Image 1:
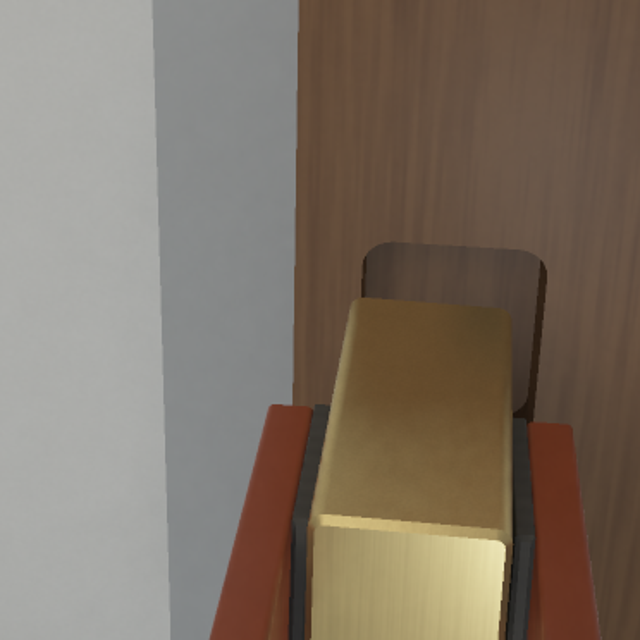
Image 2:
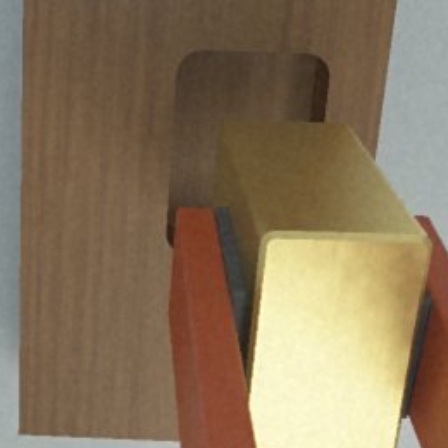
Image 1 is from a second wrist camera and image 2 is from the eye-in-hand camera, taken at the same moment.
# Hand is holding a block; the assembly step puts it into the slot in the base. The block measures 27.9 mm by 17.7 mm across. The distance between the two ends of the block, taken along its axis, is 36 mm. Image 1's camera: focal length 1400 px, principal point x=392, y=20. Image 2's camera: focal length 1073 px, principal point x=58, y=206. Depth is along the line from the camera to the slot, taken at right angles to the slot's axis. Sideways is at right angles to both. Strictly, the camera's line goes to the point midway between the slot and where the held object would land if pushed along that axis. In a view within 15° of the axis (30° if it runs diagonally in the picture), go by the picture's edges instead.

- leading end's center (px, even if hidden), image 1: x=425, y=406
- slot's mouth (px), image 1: x=448, y=358
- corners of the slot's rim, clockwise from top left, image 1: x=363, y=240, x=549, y=251, x=528, y=469, x=355, y=457
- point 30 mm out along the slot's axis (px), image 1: x=444, y=534
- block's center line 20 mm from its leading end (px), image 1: x=414, y=527
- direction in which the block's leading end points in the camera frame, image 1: [0.08, -0.35, 0.93]
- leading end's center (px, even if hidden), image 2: x=275, y=215
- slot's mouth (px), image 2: x=245, y=158
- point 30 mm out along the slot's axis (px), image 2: x=275, y=235
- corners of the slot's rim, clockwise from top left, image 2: x=177, y=49, x=332, y=54, x=308, y=259, x=164, y=254
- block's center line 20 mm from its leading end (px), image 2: x=303, y=282
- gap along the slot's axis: 14.0 mm
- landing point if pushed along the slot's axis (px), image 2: x=261, y=181
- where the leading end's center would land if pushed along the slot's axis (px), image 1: x=428, y=333

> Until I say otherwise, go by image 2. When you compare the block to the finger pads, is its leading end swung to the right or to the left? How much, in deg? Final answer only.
left, 1.3°

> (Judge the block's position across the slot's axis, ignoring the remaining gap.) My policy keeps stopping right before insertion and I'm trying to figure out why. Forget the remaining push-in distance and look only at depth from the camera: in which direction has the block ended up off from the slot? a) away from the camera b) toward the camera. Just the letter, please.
a

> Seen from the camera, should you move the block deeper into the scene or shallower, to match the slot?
Shallower

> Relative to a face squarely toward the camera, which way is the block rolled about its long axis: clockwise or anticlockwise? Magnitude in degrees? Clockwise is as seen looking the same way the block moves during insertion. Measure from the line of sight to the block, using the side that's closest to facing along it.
clockwise, 26.1°

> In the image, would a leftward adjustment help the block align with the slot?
Yes

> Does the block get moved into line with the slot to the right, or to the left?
left

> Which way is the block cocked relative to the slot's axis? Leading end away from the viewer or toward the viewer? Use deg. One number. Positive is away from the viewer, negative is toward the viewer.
-2.7

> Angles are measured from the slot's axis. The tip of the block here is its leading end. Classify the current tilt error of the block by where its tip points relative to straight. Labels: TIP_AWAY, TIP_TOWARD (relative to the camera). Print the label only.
TIP_TOWARD

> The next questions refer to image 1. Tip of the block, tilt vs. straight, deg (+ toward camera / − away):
-2.3°

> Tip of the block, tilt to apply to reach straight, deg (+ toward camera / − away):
2.3°

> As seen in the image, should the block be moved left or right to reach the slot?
Right
